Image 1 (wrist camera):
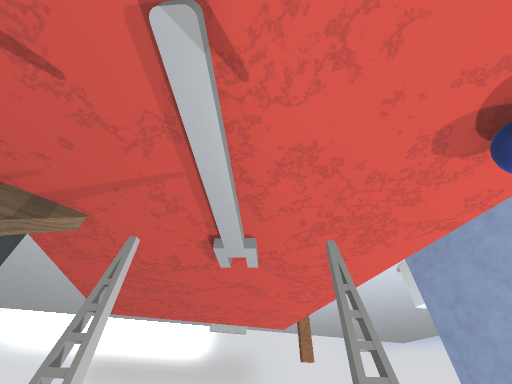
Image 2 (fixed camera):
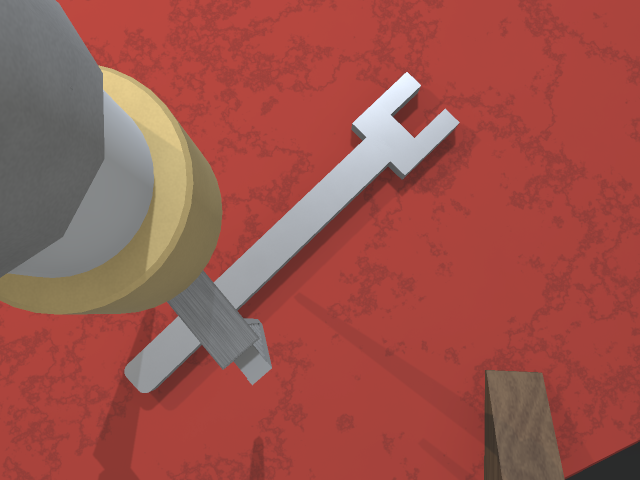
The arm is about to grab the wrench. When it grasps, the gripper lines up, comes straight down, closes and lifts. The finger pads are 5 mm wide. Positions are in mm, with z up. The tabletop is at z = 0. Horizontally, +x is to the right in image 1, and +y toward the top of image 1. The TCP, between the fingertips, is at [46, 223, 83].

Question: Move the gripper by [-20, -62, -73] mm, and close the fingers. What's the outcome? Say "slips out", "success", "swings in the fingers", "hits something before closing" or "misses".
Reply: success

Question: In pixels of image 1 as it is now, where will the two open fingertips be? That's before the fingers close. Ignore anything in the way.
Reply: [169, 206] and [277, 208]

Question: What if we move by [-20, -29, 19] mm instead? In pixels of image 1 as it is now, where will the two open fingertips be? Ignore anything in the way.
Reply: [113, 288] and [288, 293]

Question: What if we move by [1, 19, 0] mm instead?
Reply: [125, 219] and [336, 223]

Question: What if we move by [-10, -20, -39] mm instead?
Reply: [154, 207] and [297, 210]

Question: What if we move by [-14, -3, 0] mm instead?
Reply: [115, 240] and [300, 244]

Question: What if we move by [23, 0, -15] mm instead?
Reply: [184, 217] and [359, 220]

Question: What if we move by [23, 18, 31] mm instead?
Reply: [148, 281] and [404, 287]

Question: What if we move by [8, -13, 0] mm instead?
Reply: [159, 249] and [335, 253]
